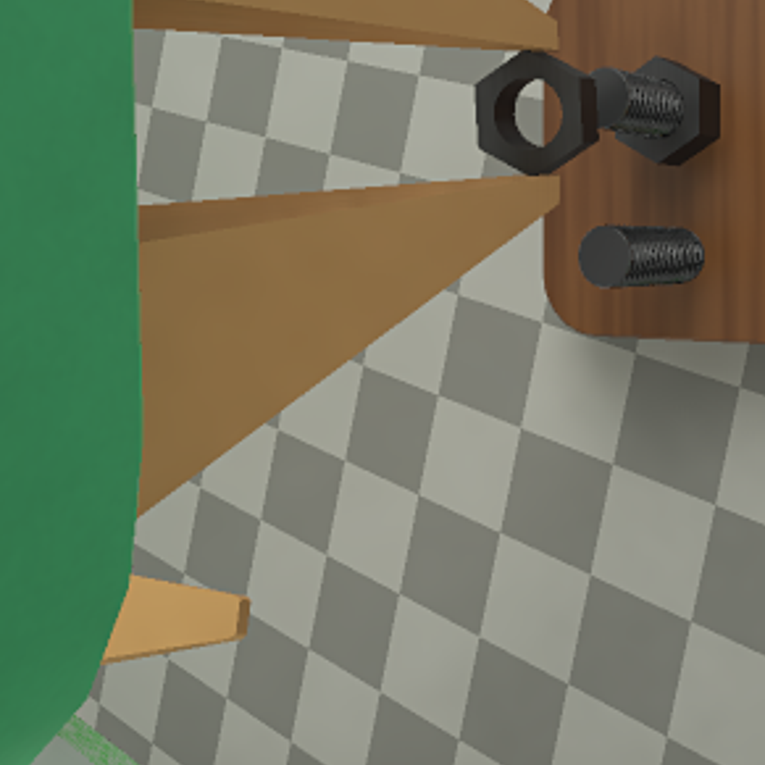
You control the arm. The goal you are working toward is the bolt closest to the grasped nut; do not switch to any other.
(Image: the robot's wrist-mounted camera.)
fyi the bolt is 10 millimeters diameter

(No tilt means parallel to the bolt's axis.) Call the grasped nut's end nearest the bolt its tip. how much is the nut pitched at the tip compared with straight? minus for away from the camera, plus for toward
-15°
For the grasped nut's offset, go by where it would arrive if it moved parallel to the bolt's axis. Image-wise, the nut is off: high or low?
Low
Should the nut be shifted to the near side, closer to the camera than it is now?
Yes
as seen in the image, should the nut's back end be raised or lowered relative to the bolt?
it should be raised.
